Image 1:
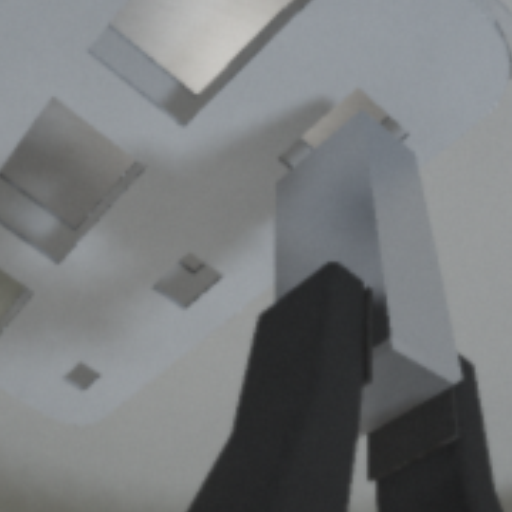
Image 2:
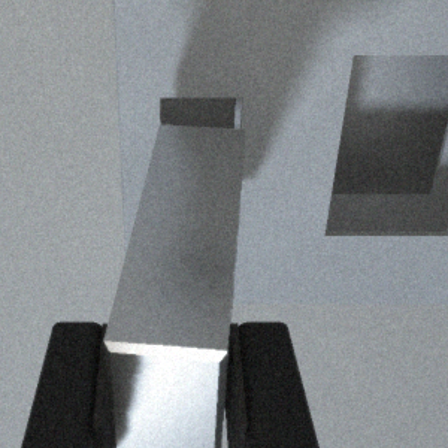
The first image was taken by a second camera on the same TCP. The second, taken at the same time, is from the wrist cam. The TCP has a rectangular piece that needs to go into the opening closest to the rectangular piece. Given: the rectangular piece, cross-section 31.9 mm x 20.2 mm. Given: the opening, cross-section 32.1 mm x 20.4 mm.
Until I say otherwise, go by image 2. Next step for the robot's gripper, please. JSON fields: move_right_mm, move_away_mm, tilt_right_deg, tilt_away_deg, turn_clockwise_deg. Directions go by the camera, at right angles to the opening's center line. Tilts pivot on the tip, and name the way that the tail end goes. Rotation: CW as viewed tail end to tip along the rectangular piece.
{"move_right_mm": 0.0, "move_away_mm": -1.1, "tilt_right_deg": 7, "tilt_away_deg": 1, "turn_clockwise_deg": 0}
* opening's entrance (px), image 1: (342, 146)
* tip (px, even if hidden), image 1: (344, 165)
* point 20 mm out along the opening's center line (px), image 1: (340, 187)
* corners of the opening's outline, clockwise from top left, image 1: (277, 158), (358, 86), (410, 134), (329, 200)
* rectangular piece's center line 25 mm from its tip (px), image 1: (350, 229)
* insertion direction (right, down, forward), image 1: [-0.01, -0.61, 0.79]
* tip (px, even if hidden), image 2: (201, 180)
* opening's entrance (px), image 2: (199, 153)
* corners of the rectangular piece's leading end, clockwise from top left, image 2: (165, 126), (240, 131), (234, 230), (165, 225)
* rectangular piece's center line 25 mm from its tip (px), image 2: (191, 242)
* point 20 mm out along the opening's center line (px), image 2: (202, 198)
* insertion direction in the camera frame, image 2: [0.00, -0.62, 0.78]
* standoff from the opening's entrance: 10.8 mm
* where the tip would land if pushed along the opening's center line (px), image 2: (200, 157)
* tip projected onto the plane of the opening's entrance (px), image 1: (345, 143)
